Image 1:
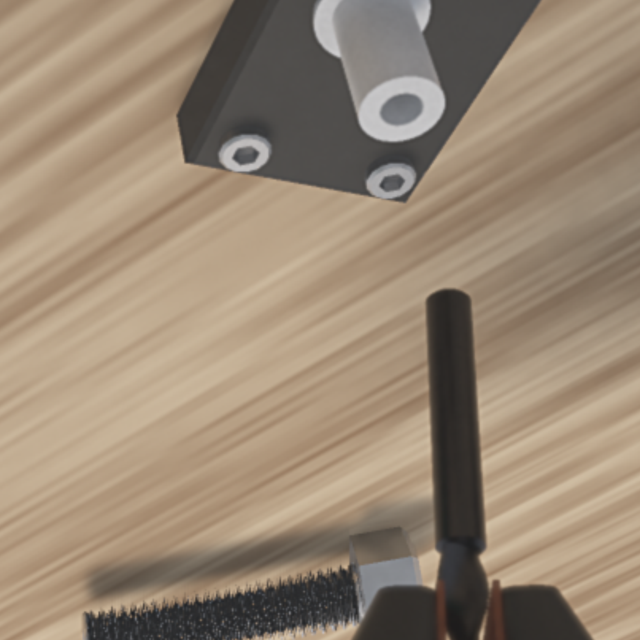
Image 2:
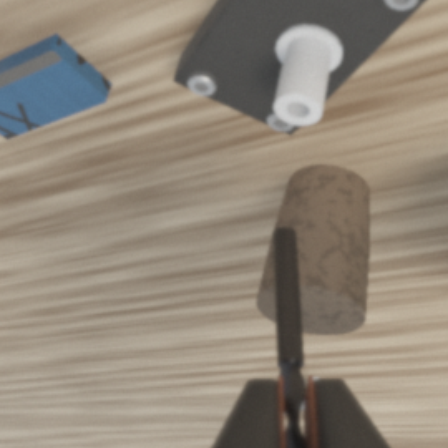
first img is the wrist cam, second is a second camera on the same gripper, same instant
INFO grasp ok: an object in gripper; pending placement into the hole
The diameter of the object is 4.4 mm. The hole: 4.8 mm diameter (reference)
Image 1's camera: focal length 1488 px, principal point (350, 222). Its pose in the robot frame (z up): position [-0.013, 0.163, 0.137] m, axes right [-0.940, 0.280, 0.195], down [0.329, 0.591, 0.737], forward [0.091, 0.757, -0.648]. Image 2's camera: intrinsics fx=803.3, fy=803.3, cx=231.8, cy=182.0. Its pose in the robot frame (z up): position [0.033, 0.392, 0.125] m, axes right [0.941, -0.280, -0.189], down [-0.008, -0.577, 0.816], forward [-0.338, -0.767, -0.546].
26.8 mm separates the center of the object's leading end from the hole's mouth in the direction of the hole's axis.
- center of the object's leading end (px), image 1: (448, 298)
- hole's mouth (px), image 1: (401, 109)
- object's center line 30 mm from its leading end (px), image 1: (463, 600)
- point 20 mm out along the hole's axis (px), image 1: (446, 250)
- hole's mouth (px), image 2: (297, 110)
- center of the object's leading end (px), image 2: (284, 231)
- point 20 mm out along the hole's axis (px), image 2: (281, 195)
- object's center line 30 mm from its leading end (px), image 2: (292, 393)
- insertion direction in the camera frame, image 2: [0.19, -0.82, 0.55]
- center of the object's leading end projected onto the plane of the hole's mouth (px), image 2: (305, 115)
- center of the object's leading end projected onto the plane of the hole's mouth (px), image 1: (388, 103)

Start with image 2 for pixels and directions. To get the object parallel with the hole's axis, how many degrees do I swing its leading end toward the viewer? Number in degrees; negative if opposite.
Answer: 4.3

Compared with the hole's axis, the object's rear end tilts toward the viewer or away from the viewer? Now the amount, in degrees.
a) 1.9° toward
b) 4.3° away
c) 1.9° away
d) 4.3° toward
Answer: d

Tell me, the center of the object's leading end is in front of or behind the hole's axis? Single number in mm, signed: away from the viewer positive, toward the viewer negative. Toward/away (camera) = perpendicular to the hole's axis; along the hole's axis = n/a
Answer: 1.1

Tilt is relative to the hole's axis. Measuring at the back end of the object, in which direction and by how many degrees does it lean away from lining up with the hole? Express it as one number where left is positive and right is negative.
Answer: -10.9°

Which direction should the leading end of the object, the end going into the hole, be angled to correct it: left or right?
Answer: right

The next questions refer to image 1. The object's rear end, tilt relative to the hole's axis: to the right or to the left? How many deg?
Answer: left, 11.6°

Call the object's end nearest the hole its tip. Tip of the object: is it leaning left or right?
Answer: Right.
